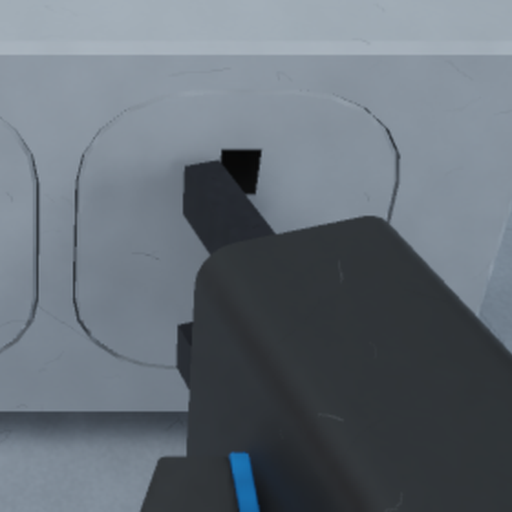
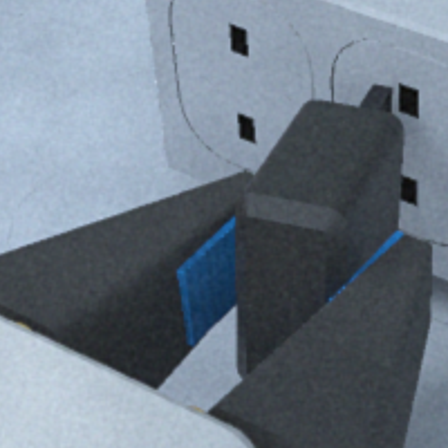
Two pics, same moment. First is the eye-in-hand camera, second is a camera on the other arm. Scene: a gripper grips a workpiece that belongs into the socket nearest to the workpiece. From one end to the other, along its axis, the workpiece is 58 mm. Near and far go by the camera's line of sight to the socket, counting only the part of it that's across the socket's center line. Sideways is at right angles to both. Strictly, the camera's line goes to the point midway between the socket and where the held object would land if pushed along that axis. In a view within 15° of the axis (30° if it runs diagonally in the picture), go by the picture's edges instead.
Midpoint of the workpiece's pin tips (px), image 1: (194, 264)
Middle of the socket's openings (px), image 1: (229, 242)
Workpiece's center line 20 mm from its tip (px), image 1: (276, 392)
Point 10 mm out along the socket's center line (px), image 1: (243, 310)
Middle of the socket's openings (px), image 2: (408, 146)
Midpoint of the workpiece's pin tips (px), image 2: (380, 148)
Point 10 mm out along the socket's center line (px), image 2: (381, 173)
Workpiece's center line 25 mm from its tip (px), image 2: (342, 212)
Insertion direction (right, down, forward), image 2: [0.56, -0.61, 0.56]
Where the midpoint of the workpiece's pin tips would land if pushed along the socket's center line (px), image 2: (389, 139)
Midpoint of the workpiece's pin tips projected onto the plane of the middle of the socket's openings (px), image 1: (191, 243)
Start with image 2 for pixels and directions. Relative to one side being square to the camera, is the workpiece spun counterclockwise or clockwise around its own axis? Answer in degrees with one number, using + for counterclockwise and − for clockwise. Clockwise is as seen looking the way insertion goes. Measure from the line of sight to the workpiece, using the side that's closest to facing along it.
24
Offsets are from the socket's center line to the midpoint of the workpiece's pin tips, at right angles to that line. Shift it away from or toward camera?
Toward
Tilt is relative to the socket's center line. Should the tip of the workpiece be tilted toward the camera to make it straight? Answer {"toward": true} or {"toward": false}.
{"toward": true}
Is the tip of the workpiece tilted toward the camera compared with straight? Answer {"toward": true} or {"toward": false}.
{"toward": false}
